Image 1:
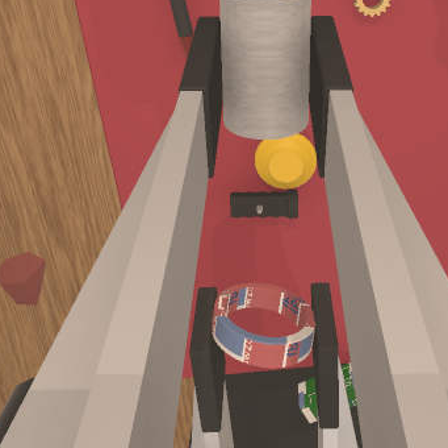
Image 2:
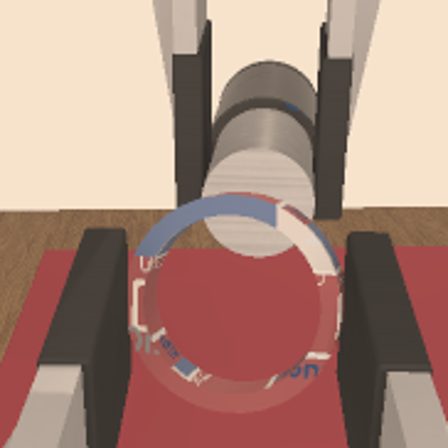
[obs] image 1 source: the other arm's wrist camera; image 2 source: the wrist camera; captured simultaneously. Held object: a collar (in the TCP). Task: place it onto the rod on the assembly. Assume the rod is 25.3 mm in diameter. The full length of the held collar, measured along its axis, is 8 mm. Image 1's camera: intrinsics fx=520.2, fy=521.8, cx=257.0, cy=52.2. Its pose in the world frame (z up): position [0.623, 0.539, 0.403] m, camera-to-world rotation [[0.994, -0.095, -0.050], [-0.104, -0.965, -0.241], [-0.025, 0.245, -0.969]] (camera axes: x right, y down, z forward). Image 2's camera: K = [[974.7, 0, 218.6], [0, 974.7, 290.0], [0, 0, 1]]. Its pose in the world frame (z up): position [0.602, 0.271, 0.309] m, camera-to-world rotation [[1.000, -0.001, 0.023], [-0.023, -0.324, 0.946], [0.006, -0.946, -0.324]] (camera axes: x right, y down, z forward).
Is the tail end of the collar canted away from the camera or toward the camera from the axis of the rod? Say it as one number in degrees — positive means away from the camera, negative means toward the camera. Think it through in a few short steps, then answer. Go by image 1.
Leading end at (265, 310)
10 mm back along its center line: (261, 338)
If it were straight, that would be at (265, 334)
The difference has a component of 5.7 px toward the camera
At about 2.51 px/mm, that's 5.7 / 2.51 = 2.3 mm
Its tail end leans asin(2.3 / 10) = 13° that way, so its leading end points away from the camera
Answer: -13

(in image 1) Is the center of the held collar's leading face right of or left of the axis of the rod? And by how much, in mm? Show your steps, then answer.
Leading end at (265, 310), rod at (265, 119)
Gap along the axis ≈ 65.8 mm
Pushed straight on, it lands at (264, 128)
Its miss has a component of 1.7 px left
Scale that way ≈ 3.41 px/mm
Offset = 1.7 / 3.41 = 0.5 mm
Answer: left, 0.5 mm

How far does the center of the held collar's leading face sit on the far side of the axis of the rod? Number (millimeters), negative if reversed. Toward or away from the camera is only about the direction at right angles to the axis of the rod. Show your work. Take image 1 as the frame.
Image 1: leading end at (265, 310), rod at (265, 119)
Image 2: leading end at (240, 297), rod at (257, 203)
Let g be the gap along the axis, d the offset away from image 1's camera, and s the offset to the right in image 1
s ≈ -0.5 mm
In image 1 it looks 61.8 mm out along the axis: 0.9 g - 0.43 d = 61.8
In image 2 it looks 15.0 mm out along the axis: 0.31 g + 0.95 d - 0.08 s = 15.0
Solving: g = 65.9 mm, d = -5.8 mm
Answer: -5.8

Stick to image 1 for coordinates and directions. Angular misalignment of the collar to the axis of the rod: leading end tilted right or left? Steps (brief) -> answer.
Leading end at (265, 310)
10 mm back along its center line: (261, 338)
If it were straight, that would be at (265, 334)
The difference has a component of 4.5 px left
At about 3.01 px/mm, that's 4.5 / 3.01 = 1.5 mm
Its tail end leans asin(1.5 / 10) = 9° that way, so its leading end points right
Answer: right
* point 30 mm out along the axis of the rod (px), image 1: (266, 206)
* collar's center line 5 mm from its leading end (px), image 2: (233, 302)
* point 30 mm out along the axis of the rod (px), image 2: (252, 251)
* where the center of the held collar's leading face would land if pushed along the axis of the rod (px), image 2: (256, 179)
